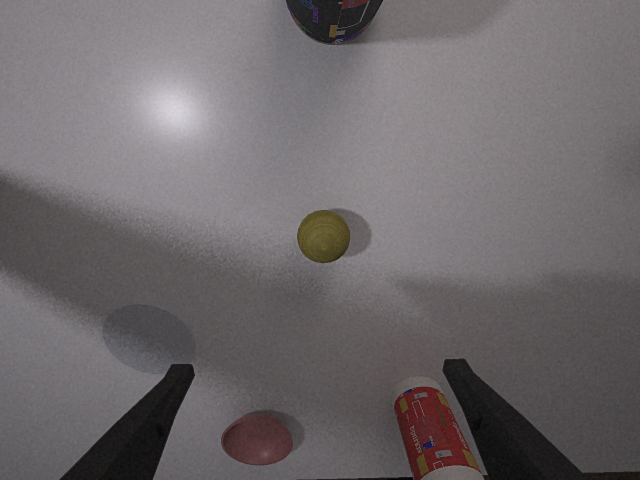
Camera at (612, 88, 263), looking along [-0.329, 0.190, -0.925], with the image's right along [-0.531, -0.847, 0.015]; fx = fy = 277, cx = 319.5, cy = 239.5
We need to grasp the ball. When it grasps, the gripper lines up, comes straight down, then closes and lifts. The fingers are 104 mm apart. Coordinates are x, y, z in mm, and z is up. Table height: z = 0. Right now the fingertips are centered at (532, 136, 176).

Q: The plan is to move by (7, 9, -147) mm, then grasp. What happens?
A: It's held firmly, and lifts cleanly.

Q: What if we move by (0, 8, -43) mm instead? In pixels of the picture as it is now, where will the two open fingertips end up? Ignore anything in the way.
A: (214, 313) and (398, 310)

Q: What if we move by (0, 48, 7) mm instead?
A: (101, 429) and (345, 423)
